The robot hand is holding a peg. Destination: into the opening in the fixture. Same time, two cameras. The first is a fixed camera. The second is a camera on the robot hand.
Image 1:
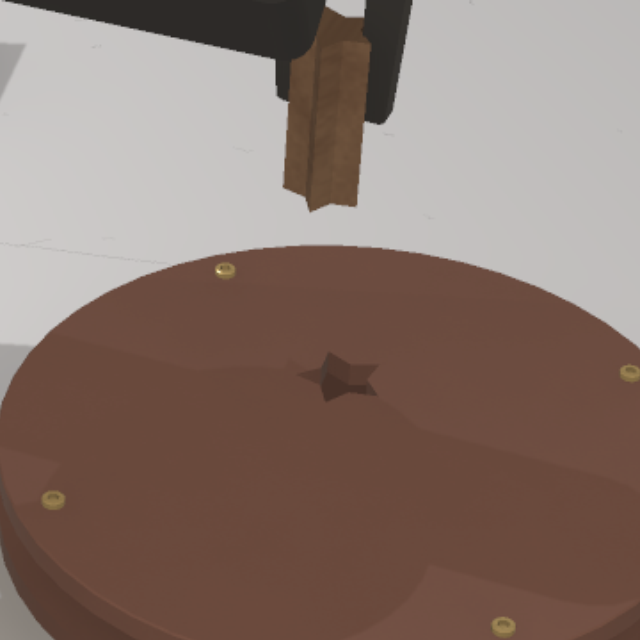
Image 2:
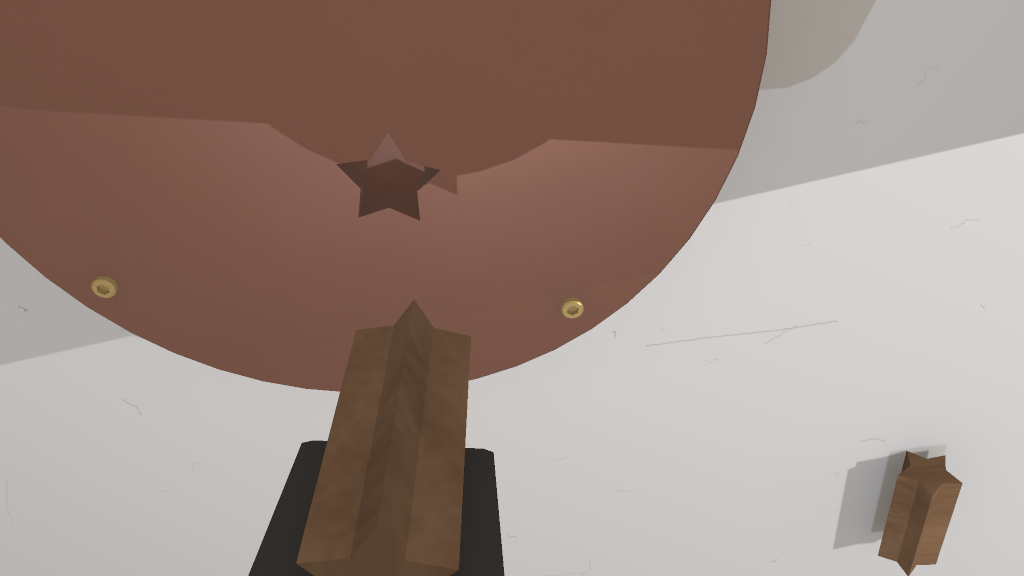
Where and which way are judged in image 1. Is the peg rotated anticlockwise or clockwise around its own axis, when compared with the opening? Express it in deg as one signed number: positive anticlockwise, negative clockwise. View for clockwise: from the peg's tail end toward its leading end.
0
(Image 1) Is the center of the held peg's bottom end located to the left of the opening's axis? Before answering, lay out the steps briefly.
Leading end at (324, 191), opening at (341, 377)
Gap along the axis ≈ 41.9 mm
Pushed straight in, it lands at (312, 363)
Its miss has a component of 30.2 px to the left
Scale that way ≈ 4.81 px/mm
Offset = 30.2 / 4.81 = 6.3 mm
Final answer: yes
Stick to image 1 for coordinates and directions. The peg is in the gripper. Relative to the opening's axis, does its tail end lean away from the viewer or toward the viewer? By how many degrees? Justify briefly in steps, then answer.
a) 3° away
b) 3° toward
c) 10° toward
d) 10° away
Leading end at (324, 191)
30 mm back along its center line: (334, 61)
If it were straight, that would be at (333, 57)
The difference has a component of 4.3 px toward the viewer
At about 2.52 px/mm, that's 4.3 / 2.52 = 1.7 mm
Its tail end leans asin(1.7 / 30) = 3° that way, so its leading end points away from the viewer
Final answer: b
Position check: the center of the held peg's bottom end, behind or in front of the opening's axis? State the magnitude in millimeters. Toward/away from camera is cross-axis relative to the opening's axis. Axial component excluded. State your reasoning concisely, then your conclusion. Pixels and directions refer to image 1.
Image 1: leading end at (324, 191), opening at (341, 377)
Image 2: leading end at (413, 347), opening at (388, 182)
Let g be the gap along the axis, d the offset away from image 1's camera, and s the offset to the right in image 1
s ≈ -6.3 mm
In image 1 it looks 36.7 mm out along the axis: 0.82 g + 0.57 d = 36.7
In image 2 it looks 7.6 mm across the axis (right is positive): 0.47 d - 0.88 s = 7.6
Solving: g = 41.7 mm, d = 4.4 mm
Final answer: behind, 4.4 mm
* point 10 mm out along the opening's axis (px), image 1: (344, 337)
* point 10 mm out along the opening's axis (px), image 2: (383, 211)
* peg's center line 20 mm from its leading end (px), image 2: (397, 453)
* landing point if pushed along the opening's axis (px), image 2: (429, 194)
